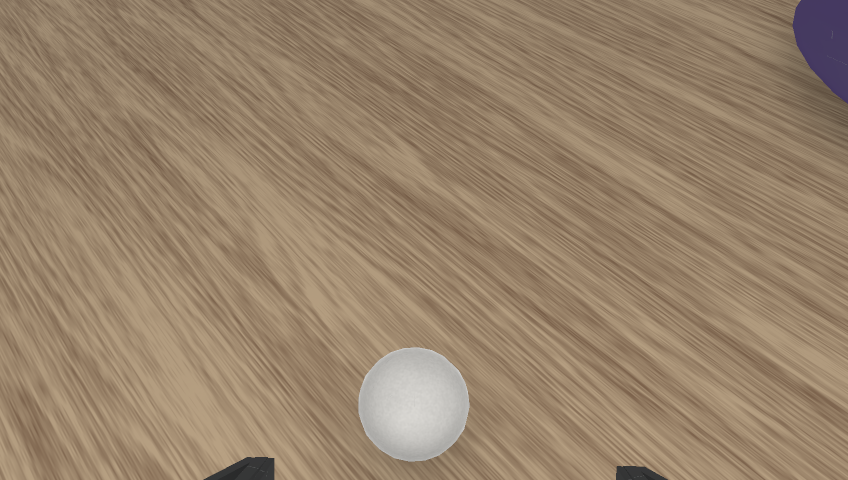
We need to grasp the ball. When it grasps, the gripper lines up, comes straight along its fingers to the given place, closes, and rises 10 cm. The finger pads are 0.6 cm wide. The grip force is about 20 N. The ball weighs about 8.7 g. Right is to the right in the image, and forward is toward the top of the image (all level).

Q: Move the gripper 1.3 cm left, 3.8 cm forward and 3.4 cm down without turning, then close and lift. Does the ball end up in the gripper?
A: No
